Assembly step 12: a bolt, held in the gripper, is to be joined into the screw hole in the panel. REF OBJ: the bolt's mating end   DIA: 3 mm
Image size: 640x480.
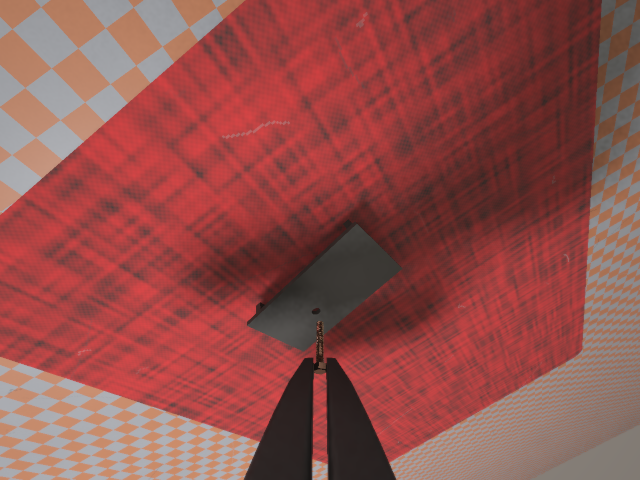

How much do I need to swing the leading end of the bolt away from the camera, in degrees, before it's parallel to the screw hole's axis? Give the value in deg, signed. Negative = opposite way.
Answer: 8
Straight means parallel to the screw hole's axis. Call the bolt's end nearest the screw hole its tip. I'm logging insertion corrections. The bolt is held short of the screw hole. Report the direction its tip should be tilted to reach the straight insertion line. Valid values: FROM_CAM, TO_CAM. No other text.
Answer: FROM_CAM
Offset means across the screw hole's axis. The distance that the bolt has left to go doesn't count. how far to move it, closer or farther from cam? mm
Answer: farther, 2.4 mm
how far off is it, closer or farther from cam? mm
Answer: closer, 2.4 mm
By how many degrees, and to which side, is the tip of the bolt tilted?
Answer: 16° to the right
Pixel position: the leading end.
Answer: (319, 322)
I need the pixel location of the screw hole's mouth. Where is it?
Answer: (316, 311)
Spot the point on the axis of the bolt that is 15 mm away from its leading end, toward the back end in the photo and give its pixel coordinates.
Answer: (319, 359)
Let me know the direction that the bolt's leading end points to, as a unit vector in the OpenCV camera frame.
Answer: [0.00, -0.66, 0.75]
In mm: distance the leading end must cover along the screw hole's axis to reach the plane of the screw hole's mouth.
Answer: 8.5 mm
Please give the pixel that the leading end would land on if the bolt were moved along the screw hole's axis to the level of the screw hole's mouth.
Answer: (315, 307)
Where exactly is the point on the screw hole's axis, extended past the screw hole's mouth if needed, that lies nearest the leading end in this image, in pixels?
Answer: (320, 326)
